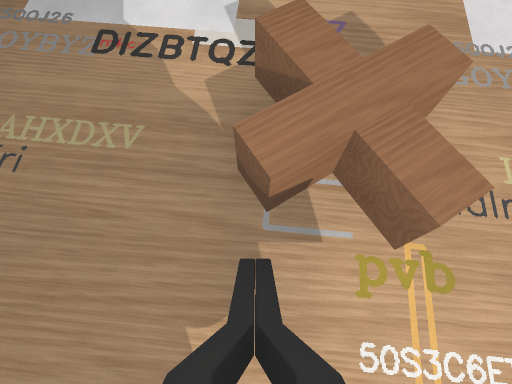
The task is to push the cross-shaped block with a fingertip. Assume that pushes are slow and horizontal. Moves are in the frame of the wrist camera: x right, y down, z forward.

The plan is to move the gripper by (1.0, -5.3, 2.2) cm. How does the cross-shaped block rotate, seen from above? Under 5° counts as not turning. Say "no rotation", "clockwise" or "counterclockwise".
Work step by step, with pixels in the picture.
The push goes from (255, 274) to (278, 140).
In the picture, it goes mostly up.
The center of mass is at (346, 119). Projected to the push's height, it's at (341, 131).
The push's line passes left of the center of mass.
Pushing up, left of the center of mass, turns it clockwise.
Answer: clockwise

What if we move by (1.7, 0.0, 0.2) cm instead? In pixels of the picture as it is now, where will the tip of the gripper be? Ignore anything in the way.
(301, 272)
